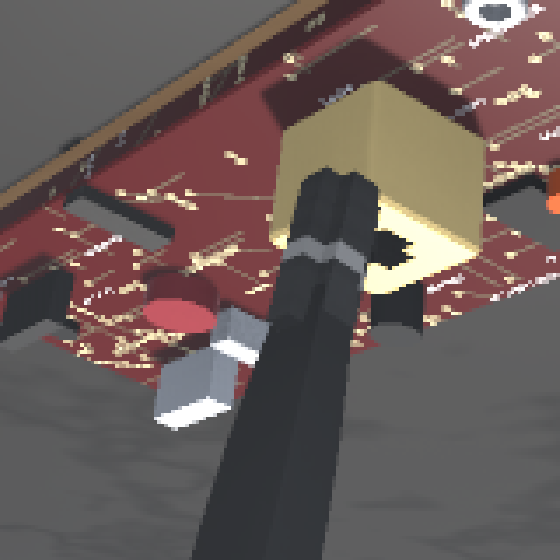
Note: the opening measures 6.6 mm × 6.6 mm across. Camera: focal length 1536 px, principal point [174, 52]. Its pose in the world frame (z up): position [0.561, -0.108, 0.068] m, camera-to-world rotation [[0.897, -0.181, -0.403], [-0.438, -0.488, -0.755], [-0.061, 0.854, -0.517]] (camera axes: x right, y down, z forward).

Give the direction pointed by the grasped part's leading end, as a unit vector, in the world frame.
[0.14, -0.18, -0.97]
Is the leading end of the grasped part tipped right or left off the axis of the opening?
Right
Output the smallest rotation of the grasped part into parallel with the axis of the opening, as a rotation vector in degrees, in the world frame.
[4, 5, 0]
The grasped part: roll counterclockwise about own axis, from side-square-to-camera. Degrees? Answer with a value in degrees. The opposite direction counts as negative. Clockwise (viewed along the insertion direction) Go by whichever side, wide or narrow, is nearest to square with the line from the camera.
-35
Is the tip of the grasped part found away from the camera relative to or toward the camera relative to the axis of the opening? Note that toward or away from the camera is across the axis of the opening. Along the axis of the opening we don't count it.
Toward
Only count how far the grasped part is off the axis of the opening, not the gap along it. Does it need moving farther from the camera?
Yes.
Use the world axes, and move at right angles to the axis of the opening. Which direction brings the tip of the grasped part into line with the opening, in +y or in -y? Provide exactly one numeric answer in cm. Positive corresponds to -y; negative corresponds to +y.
+1.19
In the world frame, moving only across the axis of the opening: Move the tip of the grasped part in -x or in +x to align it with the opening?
-x
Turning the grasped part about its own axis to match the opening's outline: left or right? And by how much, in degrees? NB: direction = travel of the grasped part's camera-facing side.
0°
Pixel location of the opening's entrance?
[373, 248]
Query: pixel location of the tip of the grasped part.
[343, 187]
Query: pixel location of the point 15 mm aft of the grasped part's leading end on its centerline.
[301, 365]
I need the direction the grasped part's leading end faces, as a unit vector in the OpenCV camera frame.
[0.26, -0.77, 0.58]
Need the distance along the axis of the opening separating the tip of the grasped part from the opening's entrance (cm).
0.16
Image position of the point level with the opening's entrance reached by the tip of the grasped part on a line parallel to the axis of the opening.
[345, 169]
